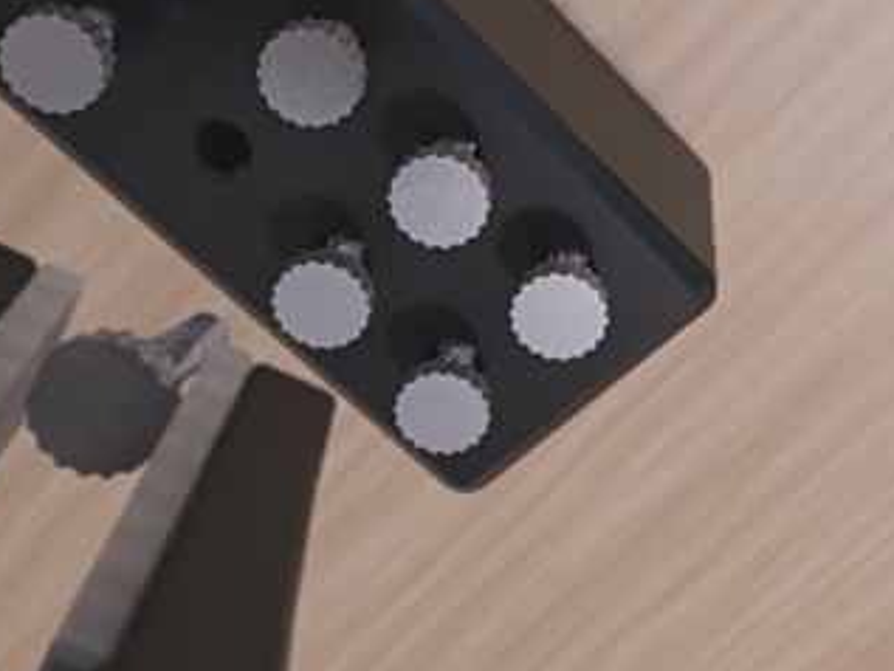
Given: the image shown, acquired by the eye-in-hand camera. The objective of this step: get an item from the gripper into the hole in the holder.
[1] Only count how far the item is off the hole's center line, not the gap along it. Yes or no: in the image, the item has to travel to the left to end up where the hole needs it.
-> Yes
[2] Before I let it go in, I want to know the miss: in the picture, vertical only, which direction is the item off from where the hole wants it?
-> Down
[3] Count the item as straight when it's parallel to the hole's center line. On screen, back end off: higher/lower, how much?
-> Higher, 17.1°
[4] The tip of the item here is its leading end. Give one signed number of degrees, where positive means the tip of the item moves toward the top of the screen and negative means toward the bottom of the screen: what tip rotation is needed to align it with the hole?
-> 17.1
